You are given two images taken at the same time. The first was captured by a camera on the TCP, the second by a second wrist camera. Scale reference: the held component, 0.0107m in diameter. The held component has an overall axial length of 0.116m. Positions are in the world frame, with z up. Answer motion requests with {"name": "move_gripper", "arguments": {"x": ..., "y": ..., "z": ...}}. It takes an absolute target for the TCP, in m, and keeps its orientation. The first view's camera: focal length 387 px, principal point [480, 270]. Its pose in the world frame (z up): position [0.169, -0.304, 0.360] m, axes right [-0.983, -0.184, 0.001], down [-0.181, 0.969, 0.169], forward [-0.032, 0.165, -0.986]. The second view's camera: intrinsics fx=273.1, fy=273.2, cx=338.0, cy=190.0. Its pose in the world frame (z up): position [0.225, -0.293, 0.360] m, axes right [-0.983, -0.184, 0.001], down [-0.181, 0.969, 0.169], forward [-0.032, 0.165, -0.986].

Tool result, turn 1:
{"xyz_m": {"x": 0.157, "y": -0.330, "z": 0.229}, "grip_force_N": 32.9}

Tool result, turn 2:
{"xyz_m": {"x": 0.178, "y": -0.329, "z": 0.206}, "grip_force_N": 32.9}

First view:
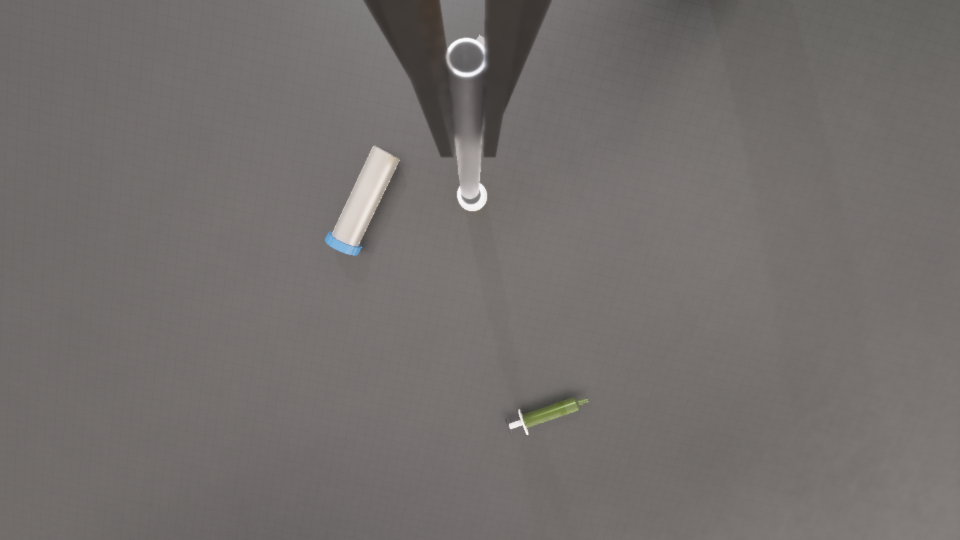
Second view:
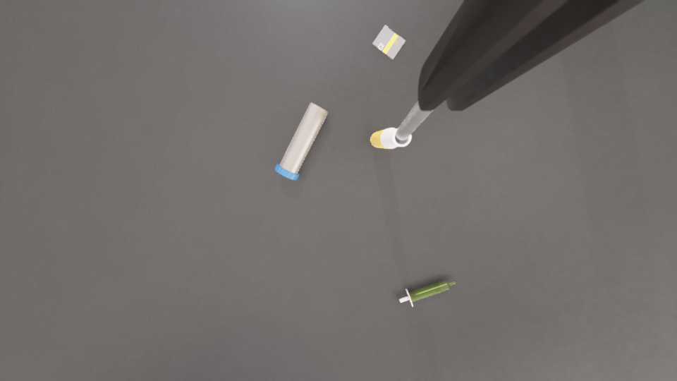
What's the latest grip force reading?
32.9 N

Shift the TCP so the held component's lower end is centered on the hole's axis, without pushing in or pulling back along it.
{"name": "move_gripper", "arguments": {"x": 0.177, "y": -0.327, "z": 0.206}}

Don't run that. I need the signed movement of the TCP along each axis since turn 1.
{"x": 0.021, "y": 0.001, "z": -0.023}

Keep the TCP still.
{"name": "move_gripper", "arguments": {"x": 0.178, "y": -0.329, "z": 0.206}}
